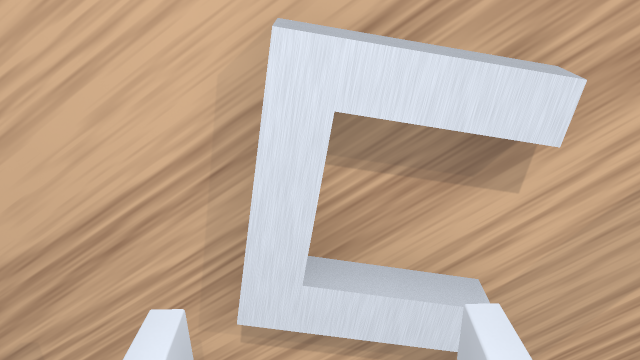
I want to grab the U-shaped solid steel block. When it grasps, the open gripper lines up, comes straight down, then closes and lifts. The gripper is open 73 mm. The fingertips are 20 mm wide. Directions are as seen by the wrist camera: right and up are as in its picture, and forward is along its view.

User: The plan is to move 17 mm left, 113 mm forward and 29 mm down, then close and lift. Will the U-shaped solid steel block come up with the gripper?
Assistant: No

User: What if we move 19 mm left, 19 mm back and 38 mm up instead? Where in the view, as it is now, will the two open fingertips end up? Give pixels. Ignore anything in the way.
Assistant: [83, 201] and [401, 195]

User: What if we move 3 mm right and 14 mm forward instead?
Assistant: [212, 322] and [456, 317]

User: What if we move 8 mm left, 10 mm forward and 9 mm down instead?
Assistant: [171, 358] and [423, 353]

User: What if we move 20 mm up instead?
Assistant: [189, 263] and [460, 258]

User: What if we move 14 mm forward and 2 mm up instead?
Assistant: [202, 317] and [447, 312]

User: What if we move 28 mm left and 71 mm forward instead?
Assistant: [167, 282] and [342, 279]
